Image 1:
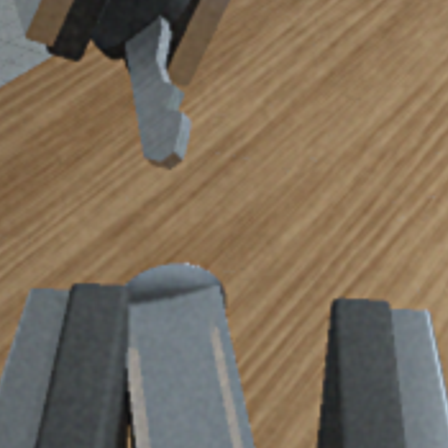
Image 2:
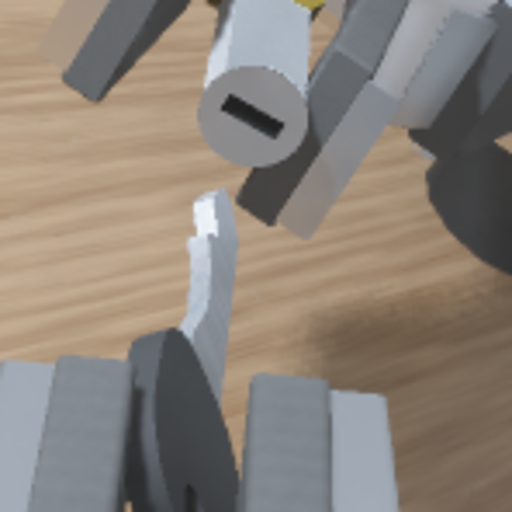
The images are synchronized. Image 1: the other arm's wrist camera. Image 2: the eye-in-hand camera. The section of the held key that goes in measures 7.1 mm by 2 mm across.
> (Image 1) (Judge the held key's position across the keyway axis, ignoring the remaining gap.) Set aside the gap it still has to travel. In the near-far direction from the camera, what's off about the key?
It's too near the camera.

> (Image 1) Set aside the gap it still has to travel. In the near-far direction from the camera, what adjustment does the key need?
Move it farther from the camera.

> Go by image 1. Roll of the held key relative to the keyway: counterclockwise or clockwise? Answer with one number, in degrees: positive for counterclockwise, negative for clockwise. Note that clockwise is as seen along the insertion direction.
-40

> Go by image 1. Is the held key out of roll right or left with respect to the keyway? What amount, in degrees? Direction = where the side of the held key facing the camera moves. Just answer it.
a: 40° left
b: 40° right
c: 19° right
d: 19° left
a

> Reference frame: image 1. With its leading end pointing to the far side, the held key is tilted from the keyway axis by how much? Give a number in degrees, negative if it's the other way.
0
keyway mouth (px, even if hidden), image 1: (168, 309)
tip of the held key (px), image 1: (172, 160)
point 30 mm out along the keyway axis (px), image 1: (140, 138)
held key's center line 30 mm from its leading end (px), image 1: (146, 32)
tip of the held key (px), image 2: (219, 199)
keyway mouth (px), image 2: (252, 116)
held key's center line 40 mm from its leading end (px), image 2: (181, 476)
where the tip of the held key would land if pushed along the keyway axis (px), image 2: (234, 93)
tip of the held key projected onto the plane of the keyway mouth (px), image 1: (198, 296)
